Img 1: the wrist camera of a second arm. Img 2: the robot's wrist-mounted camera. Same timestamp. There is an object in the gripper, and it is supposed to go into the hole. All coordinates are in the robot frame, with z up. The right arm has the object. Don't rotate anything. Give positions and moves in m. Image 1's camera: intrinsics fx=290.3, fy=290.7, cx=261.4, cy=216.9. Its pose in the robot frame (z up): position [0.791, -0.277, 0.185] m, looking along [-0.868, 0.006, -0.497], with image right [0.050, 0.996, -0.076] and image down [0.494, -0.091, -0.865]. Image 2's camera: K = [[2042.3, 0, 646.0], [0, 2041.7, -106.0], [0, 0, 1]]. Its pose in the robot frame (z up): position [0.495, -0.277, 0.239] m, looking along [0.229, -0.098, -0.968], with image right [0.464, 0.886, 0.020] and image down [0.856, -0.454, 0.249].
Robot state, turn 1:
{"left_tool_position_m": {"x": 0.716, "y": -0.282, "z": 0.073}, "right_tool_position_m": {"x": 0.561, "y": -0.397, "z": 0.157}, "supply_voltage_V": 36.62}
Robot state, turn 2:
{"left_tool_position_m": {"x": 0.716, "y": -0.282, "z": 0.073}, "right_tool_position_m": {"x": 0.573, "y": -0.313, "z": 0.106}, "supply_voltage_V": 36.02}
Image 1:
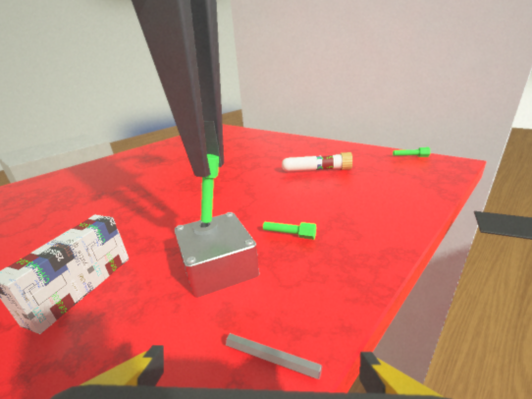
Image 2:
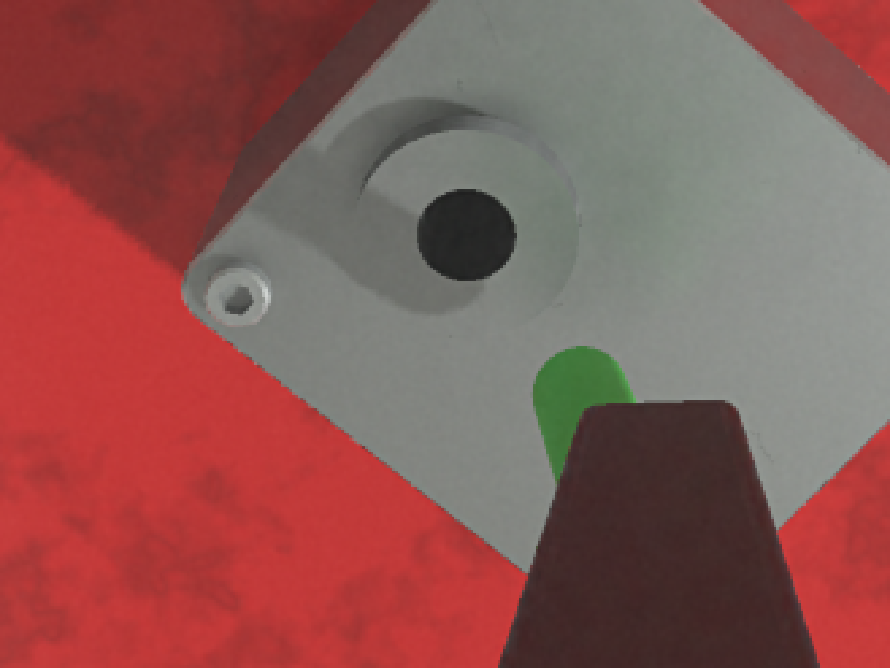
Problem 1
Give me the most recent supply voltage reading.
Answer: 36.02 V
